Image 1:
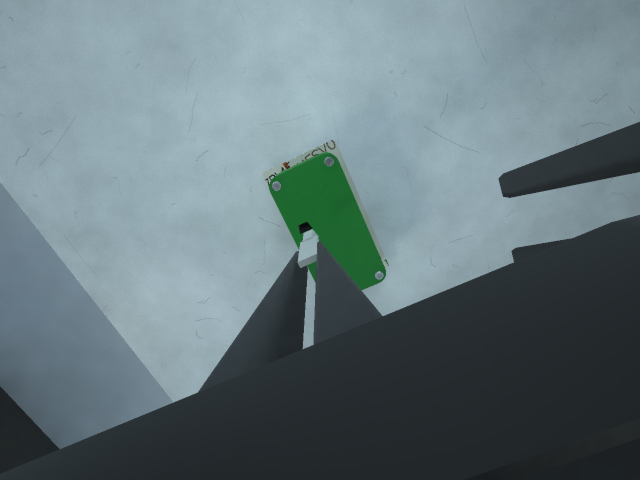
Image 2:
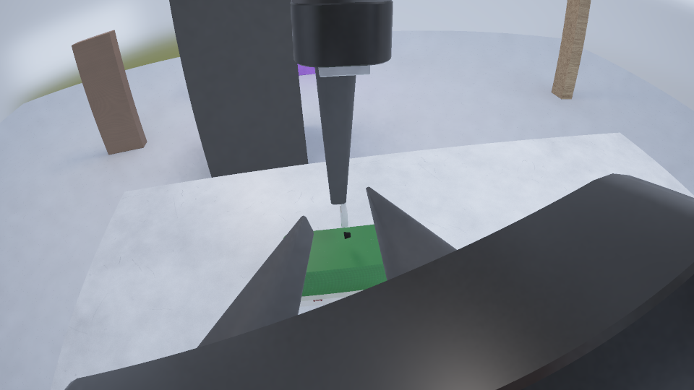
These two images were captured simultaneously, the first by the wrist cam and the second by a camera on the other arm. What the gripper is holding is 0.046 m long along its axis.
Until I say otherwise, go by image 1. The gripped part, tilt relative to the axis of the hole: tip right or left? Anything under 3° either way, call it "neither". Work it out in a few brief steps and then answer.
Tip at (309, 234)
30 mm back along its center line: (309, 250)
If it were straight, that would be at (309, 250)
The difference has a component of 0.0 px right
At about 1.98 px/mm, that's 0.0 / 1.98 = 0.0 mm
Its back end leans asin(0.0 / 30) = 0° that way
Answer: neither
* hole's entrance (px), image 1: (304, 227)
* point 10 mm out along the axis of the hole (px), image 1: (304, 231)
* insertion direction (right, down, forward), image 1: [-0.02, -0.27, 0.96]
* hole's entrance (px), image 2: (347, 235)
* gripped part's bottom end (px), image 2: (344, 224)
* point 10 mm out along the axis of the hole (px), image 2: (346, 226)
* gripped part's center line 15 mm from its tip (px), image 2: (343, 210)
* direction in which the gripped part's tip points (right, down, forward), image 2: [0.04, 0.79, 0.62]
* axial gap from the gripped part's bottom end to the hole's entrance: 15.5 mm
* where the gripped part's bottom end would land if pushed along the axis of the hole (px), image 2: (345, 237)
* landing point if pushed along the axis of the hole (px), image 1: (310, 228)

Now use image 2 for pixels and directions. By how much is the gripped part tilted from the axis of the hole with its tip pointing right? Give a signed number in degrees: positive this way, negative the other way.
0

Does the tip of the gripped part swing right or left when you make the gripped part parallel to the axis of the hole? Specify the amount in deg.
0°
